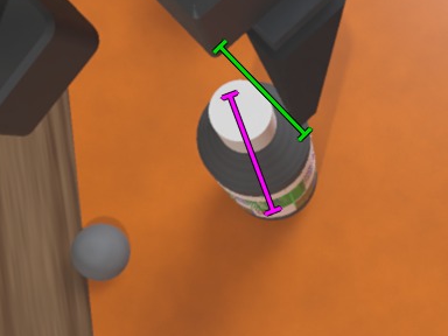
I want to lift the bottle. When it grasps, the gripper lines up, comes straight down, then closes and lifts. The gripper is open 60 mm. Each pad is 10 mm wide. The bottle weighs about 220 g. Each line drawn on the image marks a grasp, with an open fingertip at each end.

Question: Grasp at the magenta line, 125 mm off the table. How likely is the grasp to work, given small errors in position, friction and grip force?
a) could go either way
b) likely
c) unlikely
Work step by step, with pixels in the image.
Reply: Open fingertips: (229, 95) and (273, 211)
Way in: clear.
The fingers overlap it by 24 mm from their tips.
Width at the pads: 32 mm
Once gripped, the pads press on it about 20° from head-on.
Weight: about 220 g
Center of mass: (262, 155), 3 mm horizontally from the middle of where it's gripped
The pads can hold that.
Answer: b
